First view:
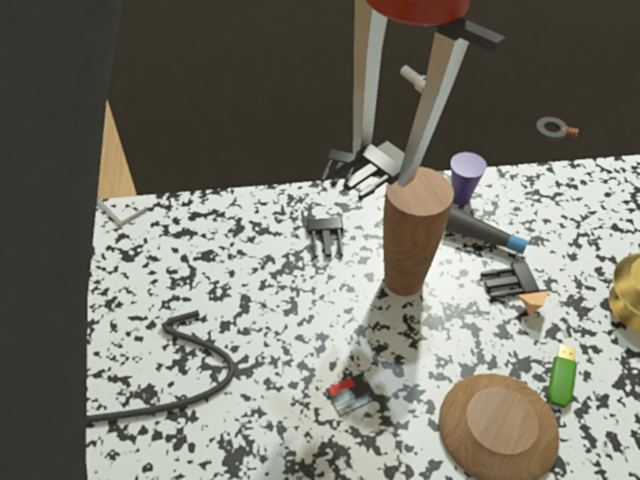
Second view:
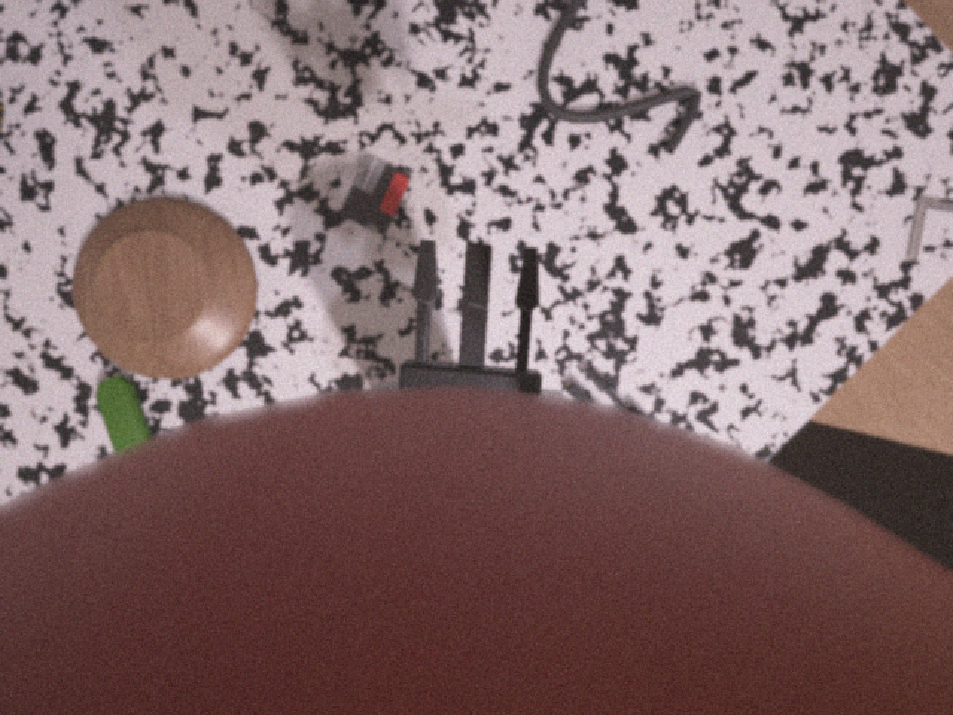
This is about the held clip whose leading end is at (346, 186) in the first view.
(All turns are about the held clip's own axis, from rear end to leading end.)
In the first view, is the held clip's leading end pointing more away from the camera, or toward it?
toward
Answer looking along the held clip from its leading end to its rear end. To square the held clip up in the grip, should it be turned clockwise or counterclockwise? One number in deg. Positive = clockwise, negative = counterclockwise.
-6
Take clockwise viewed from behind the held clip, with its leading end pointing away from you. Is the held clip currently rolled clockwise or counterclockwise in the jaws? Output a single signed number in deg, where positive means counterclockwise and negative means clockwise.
+6
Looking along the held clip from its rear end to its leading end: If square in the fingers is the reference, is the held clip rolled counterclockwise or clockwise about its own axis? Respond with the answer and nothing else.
counterclockwise
